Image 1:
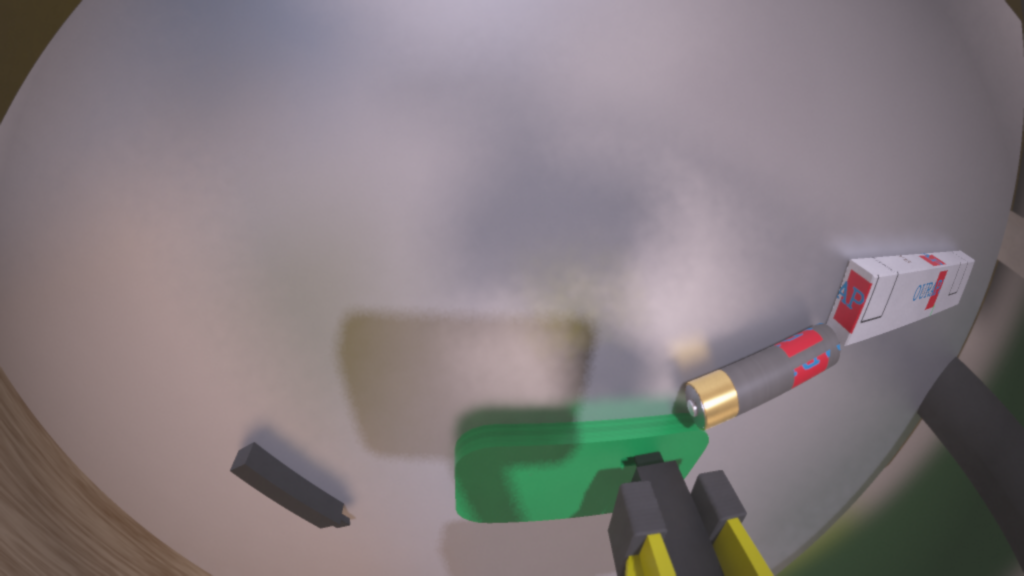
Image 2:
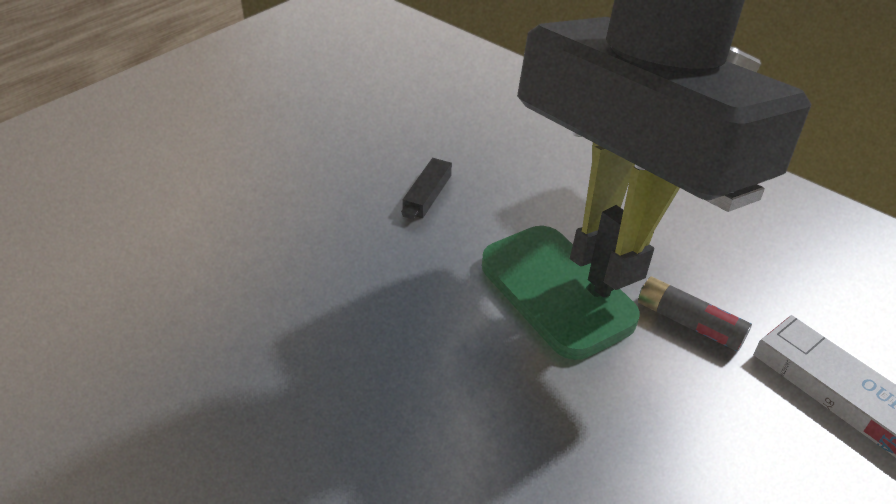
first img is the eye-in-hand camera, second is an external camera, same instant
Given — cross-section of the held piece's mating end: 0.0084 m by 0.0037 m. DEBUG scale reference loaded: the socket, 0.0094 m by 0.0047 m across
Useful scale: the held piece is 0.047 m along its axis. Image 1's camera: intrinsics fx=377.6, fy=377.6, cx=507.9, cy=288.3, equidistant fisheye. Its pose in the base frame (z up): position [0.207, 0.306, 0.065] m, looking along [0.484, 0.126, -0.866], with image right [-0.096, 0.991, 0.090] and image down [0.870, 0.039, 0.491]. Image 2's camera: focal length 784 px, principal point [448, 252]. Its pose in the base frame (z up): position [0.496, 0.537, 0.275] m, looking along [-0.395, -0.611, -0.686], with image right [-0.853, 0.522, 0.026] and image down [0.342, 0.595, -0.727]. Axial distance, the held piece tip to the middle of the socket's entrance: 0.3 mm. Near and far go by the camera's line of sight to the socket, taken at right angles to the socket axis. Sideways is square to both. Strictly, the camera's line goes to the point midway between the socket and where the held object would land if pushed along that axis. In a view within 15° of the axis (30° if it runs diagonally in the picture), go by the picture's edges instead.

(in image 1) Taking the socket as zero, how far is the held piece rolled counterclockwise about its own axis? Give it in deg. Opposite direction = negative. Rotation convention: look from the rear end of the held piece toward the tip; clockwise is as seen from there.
6
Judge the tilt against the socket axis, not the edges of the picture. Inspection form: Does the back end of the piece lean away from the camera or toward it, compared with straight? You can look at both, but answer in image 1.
The back end leans 2° toward the camera.
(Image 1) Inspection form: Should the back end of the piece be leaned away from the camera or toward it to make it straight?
The back end should be leaned 2° away from the camera.
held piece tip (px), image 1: [645, 456]
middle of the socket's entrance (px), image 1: [634, 460]
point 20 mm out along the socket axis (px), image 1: [655, 518]
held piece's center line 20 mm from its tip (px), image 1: [667, 513]
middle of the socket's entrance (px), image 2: [594, 290]
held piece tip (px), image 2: [601, 292]
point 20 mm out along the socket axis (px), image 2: [600, 259]
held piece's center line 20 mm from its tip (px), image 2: [608, 261]
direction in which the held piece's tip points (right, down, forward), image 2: [-0.04, 0.75, 0.66]
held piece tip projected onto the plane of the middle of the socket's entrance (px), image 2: [601, 292]
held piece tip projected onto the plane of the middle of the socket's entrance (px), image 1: [645, 456]
